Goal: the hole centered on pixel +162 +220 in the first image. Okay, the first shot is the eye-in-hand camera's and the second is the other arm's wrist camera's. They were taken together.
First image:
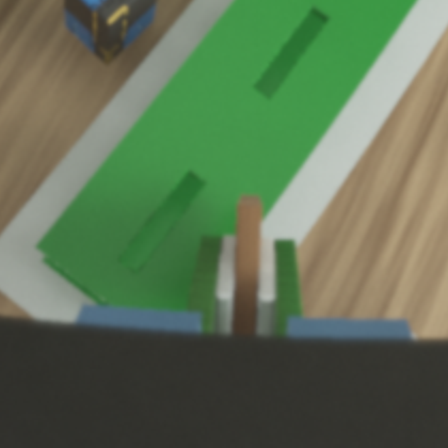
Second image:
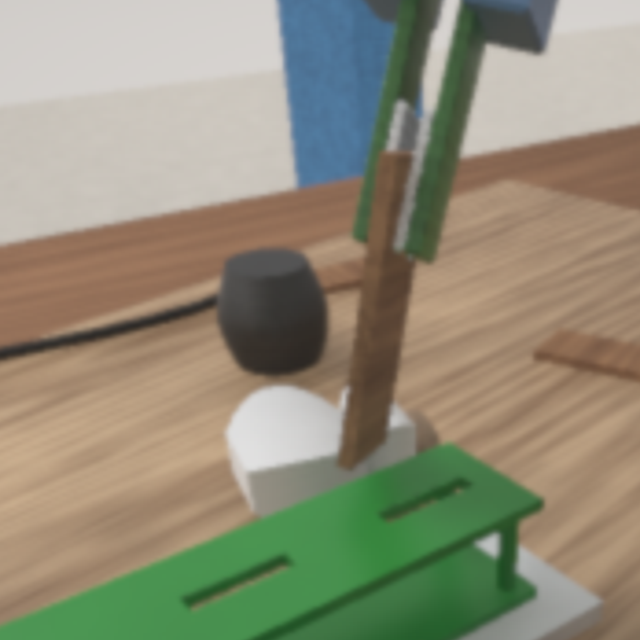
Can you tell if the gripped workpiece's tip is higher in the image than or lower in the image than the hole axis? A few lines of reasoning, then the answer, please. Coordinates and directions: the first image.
Bottom at (247, 251), hole at (162, 220)
Gap along the axis ≈ 5.3 mm
Pushed straight in, it lands at (244, 254)
Its miss has a component of 30.9 px toward the bottom of the picture
Scale that way ≈ 4.65 px/mm
Offset = 30.9 / 4.65 = 6.6 mm
So: lower

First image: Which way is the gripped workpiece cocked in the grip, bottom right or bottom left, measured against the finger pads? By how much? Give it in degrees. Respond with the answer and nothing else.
0 deg

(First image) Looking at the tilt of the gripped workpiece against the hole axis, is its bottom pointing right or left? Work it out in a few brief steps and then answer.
Bottom at (247, 251)
50 mm back along its center line: (246, 276)
If it were straight, that would be at (294, 211)
The difference has a component of 46.4 px left
At about 6.33 px/mm, that's 46.4 / 6.33 = 7.3 mm
Its back end leans asin(7.3 / 50) = 8° that way, so its bottom points right
So: right

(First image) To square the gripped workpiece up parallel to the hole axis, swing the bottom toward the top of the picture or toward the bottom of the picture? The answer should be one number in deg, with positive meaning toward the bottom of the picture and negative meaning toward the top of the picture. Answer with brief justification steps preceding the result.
Bottom at (247, 251)
50 mm back along its center line: (246, 276)
If it were straight, that would be at (294, 211)
The difference has a component of 64.1 px toward the bottom of the picture
At about 6.24 px/mm, that's 64.1 / 6.24 = 10.3 mm
Its back end leans asin(10.3 / 50) = 12° that way, so its bottom points toward the top of the picture
So: 12

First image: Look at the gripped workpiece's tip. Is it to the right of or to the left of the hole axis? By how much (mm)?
right, 17.2 mm

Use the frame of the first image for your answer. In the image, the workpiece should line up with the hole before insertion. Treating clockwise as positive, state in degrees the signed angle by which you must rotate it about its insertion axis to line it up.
+34°

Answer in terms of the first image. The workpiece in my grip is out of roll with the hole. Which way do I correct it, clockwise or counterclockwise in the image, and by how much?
Clockwise, by 34°.
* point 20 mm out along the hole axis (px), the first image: (169, 204)
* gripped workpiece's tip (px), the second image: (362, 454)
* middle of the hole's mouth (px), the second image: (425, 498)
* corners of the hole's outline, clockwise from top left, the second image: (376, 513), (459, 476), (472, 484), (388, 521)
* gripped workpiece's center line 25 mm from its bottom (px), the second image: (378, 348)
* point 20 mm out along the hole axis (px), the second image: (422, 419)
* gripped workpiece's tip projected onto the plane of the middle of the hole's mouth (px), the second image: (364, 474)

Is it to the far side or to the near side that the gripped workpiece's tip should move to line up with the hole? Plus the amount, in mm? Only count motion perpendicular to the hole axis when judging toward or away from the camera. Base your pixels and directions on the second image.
near side, 12.1 mm
